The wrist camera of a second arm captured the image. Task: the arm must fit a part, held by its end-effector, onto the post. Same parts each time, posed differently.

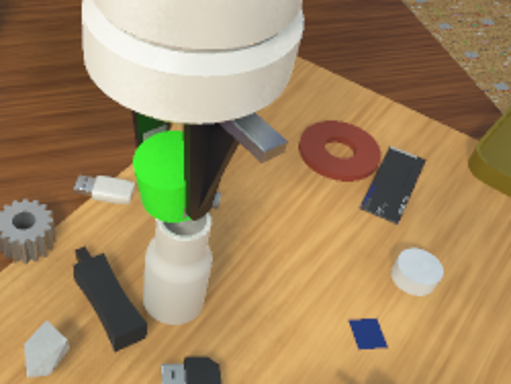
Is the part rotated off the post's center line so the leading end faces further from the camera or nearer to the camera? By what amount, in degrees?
further, 7 degrees
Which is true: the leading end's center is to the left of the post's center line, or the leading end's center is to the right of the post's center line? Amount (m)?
left, 0.005 m
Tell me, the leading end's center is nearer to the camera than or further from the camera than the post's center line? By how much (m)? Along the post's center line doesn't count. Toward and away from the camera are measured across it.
nearer, 0.003 m
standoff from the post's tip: 0.020 m

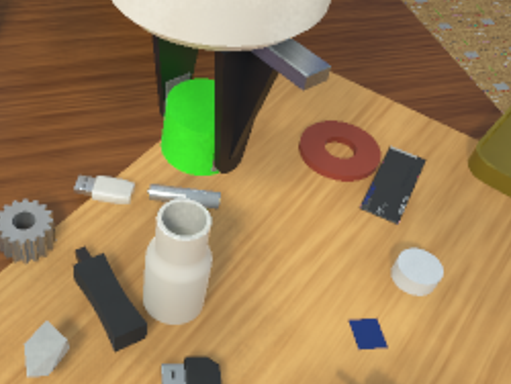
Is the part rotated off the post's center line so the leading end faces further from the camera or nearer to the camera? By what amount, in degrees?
further, 3 degrees
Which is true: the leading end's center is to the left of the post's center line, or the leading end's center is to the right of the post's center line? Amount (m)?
right, 0.002 m
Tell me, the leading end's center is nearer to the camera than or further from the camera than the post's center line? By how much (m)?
further, 0.002 m
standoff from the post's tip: 0.044 m

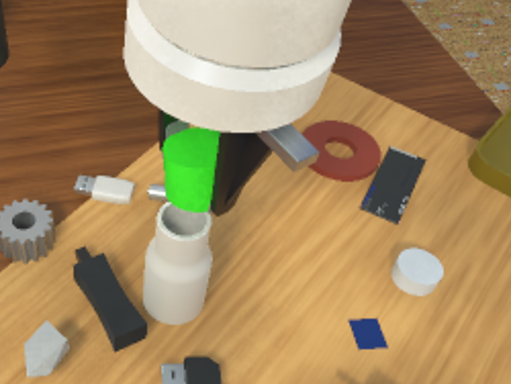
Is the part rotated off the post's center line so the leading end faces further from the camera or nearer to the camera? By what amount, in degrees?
nearer, 8 degrees
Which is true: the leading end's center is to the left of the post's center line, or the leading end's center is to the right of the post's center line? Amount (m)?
right, 0.005 m
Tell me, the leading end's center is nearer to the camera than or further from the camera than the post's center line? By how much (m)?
further, 0.005 m
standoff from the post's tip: 0.015 m

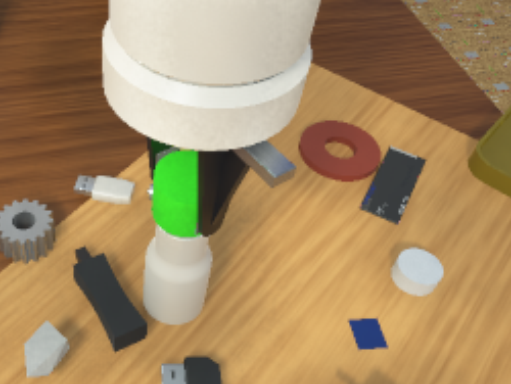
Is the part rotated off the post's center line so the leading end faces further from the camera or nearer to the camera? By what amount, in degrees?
further, 3 degrees
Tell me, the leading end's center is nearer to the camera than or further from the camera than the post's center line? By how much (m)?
0.000 m
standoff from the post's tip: 0.005 m

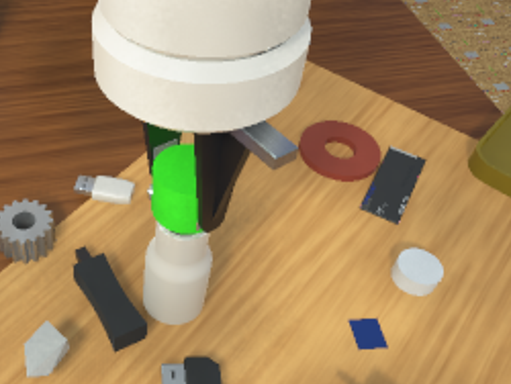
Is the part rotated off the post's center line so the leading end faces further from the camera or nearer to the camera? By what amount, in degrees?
nearer, 2 degrees
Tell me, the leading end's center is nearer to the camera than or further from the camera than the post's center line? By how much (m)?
nearer, 0.007 m
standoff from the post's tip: 0.016 m

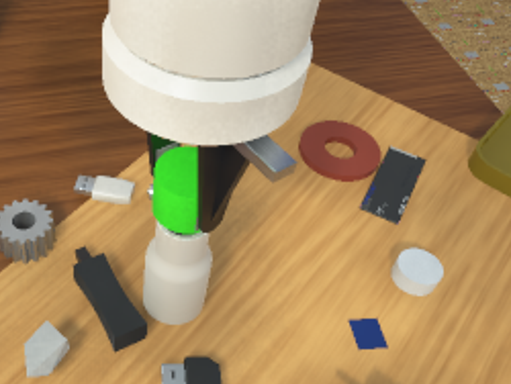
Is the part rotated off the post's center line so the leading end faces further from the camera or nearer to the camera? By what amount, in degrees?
0 degrees
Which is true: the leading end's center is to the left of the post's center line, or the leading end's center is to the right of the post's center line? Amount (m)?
0.000 m
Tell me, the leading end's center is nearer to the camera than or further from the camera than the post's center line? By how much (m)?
0.000 m
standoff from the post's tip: 0.008 m

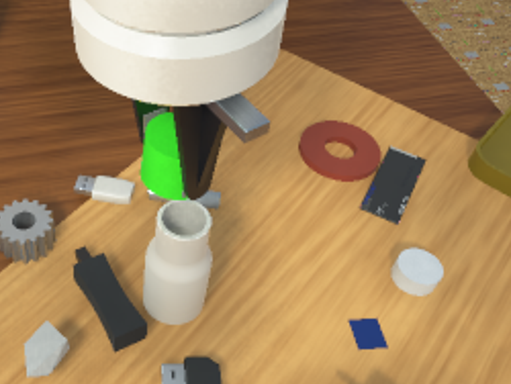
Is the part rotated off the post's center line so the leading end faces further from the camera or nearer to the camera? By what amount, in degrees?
nearer, 2 degrees
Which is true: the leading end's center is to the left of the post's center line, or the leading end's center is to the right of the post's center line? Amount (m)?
left, 0.007 m
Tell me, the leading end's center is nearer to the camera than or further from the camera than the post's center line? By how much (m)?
further, 0.007 m
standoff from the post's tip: 0.021 m

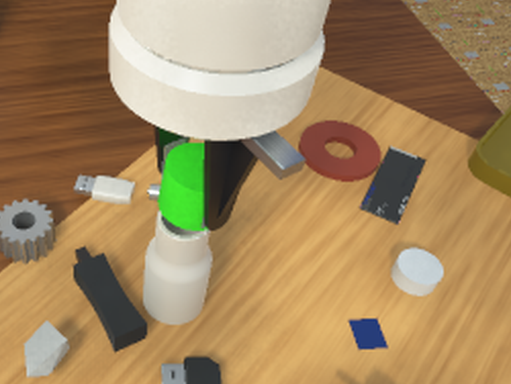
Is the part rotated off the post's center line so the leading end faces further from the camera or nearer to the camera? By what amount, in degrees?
nearer, 3 degrees
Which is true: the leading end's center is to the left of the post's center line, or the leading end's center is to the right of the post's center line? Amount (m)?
right, 0.003 m
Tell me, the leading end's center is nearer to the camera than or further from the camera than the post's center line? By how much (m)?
nearer, 0.002 m
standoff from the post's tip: 0.012 m
